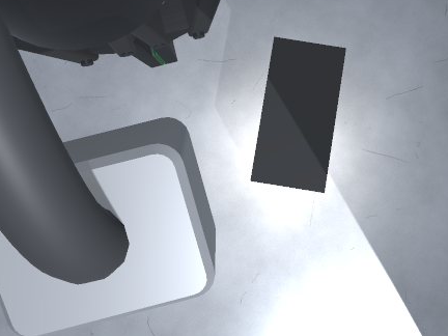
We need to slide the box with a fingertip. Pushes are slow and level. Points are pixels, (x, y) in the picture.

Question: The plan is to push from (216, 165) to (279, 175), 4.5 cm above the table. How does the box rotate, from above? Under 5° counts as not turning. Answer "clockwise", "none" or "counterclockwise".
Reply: counterclockwise
